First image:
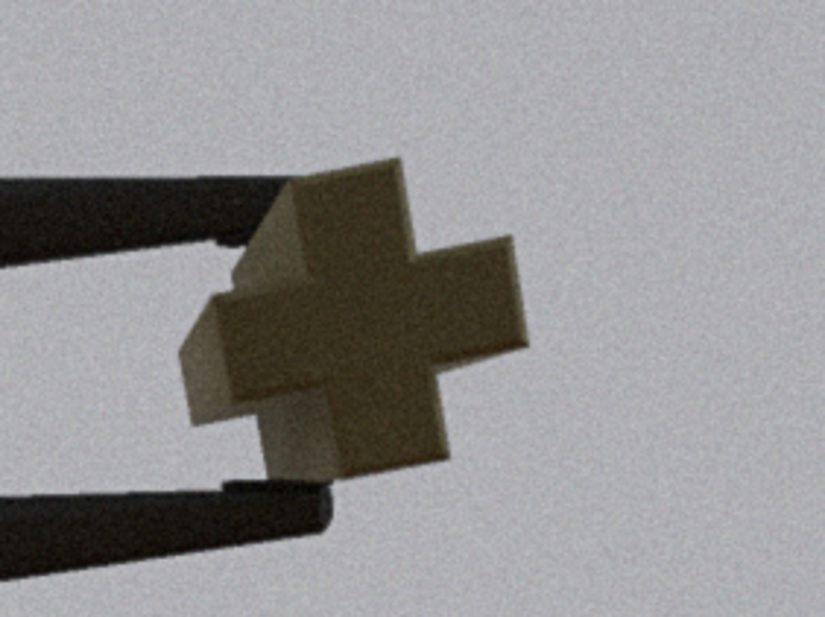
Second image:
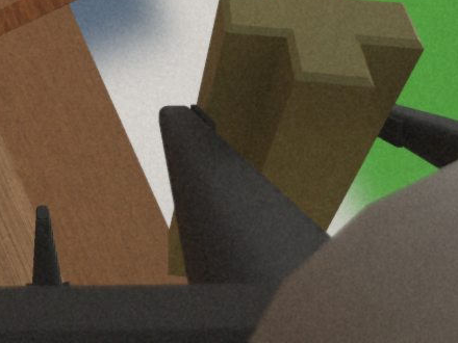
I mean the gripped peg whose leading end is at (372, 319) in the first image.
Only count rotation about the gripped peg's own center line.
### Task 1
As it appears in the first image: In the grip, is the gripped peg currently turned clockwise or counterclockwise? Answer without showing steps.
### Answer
counterclockwise

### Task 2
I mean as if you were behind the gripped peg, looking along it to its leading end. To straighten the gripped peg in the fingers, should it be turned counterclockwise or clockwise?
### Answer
counterclockwise

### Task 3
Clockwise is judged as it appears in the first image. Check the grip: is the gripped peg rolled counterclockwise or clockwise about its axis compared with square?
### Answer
counterclockwise
